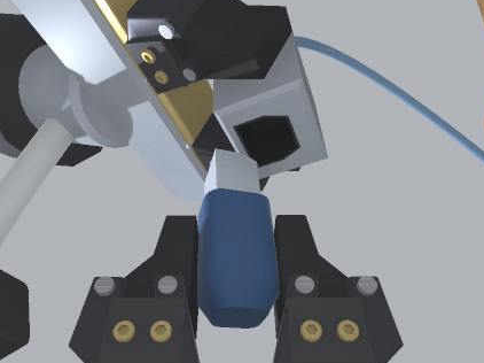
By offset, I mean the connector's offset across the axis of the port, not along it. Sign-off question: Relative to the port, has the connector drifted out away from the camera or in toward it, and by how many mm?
Out away from the camera, 10.6 mm
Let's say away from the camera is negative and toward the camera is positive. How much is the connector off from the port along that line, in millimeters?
-10.6 mm
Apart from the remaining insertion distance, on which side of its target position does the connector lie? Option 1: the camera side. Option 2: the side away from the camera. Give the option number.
2
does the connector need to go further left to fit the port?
no
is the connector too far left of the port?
yes
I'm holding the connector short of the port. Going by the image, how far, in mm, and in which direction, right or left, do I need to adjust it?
13.4 mm, right
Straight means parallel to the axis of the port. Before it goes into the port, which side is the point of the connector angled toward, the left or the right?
It's angled toward the left.
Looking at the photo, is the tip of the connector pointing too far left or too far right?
It's pointing too far left.
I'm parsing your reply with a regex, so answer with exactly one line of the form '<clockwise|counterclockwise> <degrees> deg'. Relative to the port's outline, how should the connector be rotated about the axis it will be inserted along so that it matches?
counterclockwise 39 deg
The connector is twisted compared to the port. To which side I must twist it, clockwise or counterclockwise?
Counterclockwise
